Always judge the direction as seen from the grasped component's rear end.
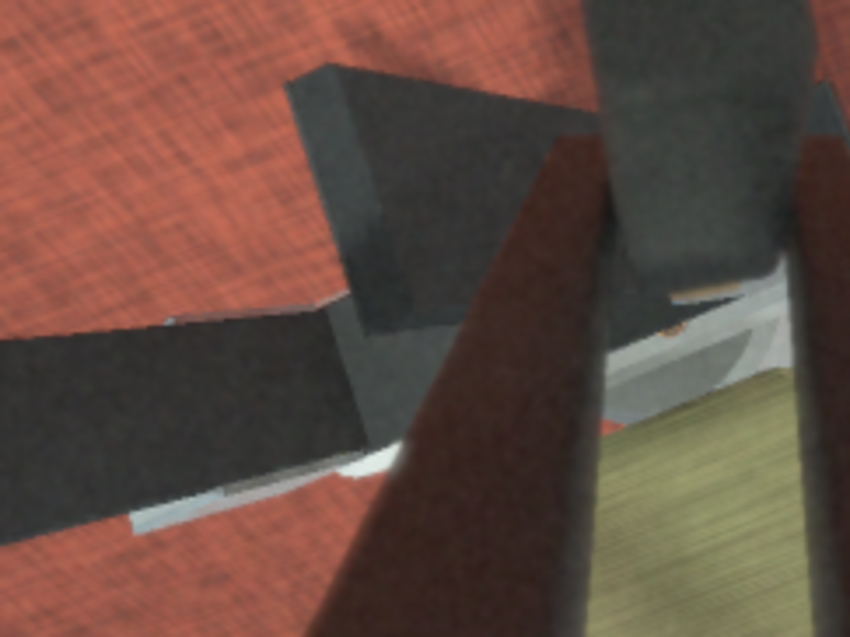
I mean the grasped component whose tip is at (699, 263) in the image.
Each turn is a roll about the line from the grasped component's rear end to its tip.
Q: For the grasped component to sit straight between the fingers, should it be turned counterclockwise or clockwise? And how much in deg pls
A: 11 deg clockwise
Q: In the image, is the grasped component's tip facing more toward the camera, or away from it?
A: Away
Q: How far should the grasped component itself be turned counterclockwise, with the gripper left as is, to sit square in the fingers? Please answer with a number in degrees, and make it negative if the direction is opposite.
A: -11
